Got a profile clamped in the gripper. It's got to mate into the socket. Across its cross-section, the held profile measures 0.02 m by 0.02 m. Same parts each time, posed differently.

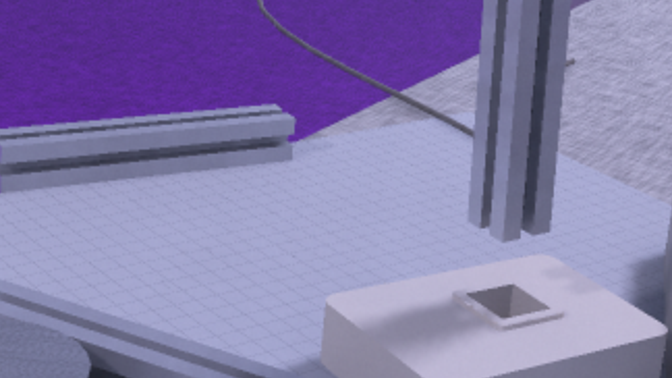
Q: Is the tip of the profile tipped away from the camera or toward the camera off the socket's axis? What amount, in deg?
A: 1.1° away
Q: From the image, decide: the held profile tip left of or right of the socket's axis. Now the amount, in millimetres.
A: 3 mm left

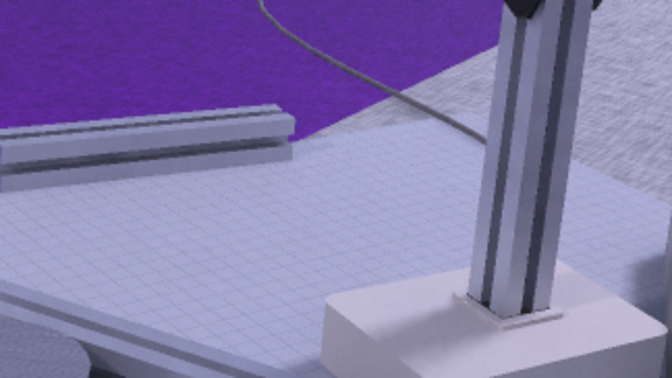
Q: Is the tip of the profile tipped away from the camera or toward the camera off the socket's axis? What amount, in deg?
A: 0.0°
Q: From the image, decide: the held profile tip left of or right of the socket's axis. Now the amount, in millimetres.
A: 0 mm

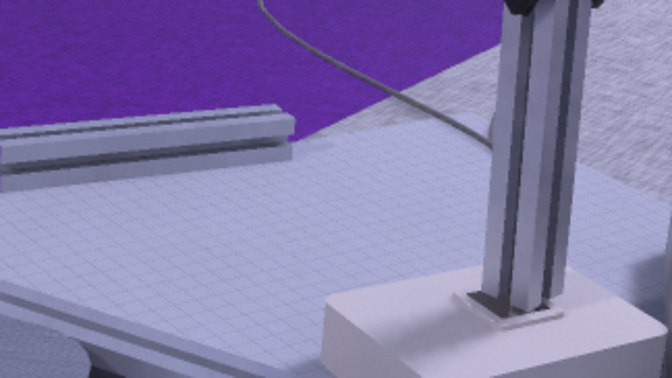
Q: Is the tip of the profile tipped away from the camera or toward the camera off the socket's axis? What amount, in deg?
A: 2.8° away
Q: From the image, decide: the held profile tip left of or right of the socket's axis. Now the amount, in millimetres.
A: 4 mm right

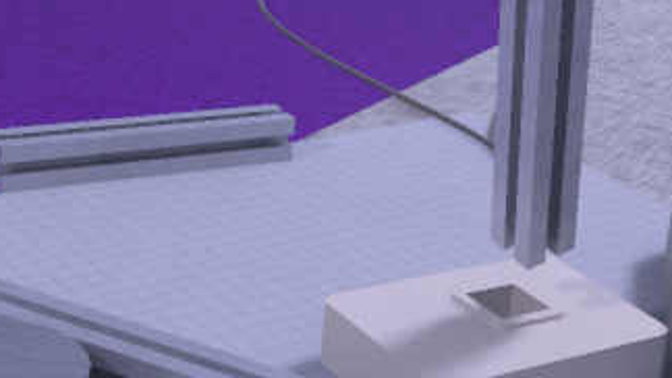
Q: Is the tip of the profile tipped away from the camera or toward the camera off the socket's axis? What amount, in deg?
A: 15.8° away
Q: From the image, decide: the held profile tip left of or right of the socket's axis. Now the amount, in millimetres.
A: 5 mm right
